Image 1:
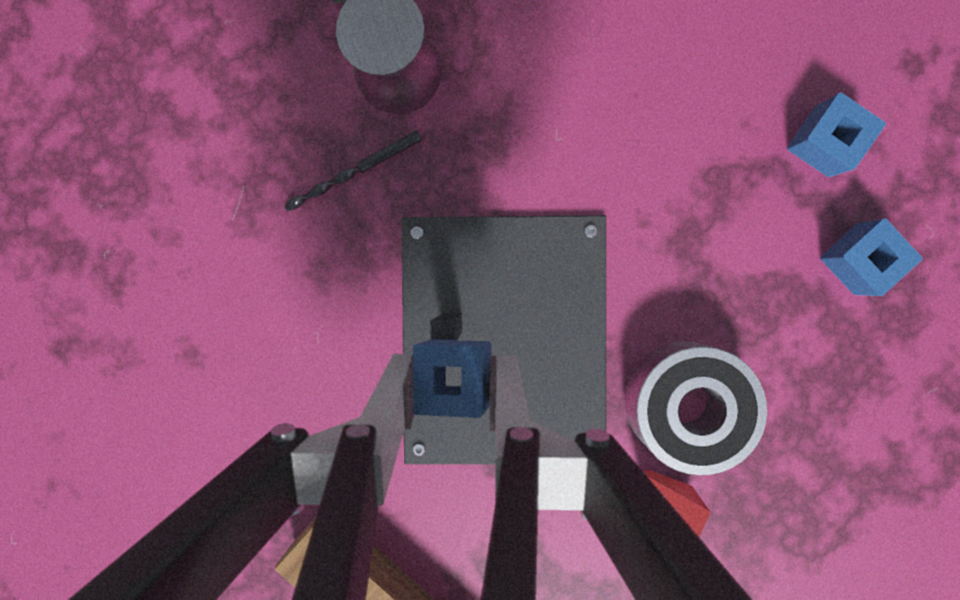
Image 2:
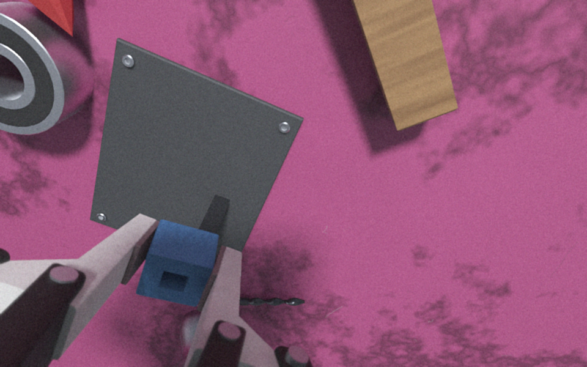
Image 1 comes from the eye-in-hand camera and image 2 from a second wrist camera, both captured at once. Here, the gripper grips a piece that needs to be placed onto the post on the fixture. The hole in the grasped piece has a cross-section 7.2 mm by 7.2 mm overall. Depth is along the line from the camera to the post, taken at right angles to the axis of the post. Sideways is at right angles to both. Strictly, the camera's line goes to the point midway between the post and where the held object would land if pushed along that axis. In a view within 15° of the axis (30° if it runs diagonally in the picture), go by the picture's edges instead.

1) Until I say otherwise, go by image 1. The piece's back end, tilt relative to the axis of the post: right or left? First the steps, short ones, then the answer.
Leading end at (458, 373)
10 mm back along its center line: (450, 378)
If it were straight, that would be at (456, 379)
The difference has a component of 5.7 px left
At about 3.88 px/mm, that's 5.7 / 3.88 = 1.5 mm
Its back end leans asin(1.5 / 10) = 9° that way, so its leading end points right
=> left

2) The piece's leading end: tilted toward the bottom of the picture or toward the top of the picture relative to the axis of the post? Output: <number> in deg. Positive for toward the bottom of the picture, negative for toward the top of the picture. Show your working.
Leading end at (458, 373)
10 mm back along its center line: (450, 378)
If it were straight, that would be at (456, 379)
The difference has a component of 0.5 px toward the top of the picture
At about 3.86 px/mm, that's 0.5 / 3.86 = 0.1 mm
Its back end leans asin(0.1 / 10) = 1° that way, so its leading end points toward the bottom of the picture
=> 1

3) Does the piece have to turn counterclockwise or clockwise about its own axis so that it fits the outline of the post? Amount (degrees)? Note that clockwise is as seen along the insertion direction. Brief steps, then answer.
Across its leading end, its midline runs from (458, 405) to (459, 340)
Matched to the post, that would run from (459, 405) to (458, 340)
So it's rolled about 1° clockwise
=> 1° counterclockwise

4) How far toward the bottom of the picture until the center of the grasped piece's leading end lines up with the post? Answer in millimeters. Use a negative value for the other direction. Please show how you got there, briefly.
Leading end at (458, 373), post at (442, 332)
Gap along the axis ≈ 3.1 mm
Pushed straight on, it lands at (459, 371)
Its miss has a component of 38.6 px toward the bottom of the picture
Scale that way ≈ 3.57 px/mm
Offset = 38.6 / 3.57 = 10.8 mm
=> -10.8
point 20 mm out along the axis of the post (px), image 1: (435, 339)
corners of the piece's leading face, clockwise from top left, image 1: (427, 339), (491, 341), (490, 407), (426, 404)
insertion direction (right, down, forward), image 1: [0.03, -0.03, 1.00]
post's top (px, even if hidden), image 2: (192, 267)
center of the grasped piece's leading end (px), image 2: (183, 246)
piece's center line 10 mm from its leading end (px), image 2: (176, 270)
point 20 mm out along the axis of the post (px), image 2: (170, 315)
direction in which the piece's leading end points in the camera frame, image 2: [-0.06, -0.57, 0.82]
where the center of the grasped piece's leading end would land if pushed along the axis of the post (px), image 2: (186, 240)

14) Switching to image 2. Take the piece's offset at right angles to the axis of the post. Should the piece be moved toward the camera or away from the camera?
away from the camera
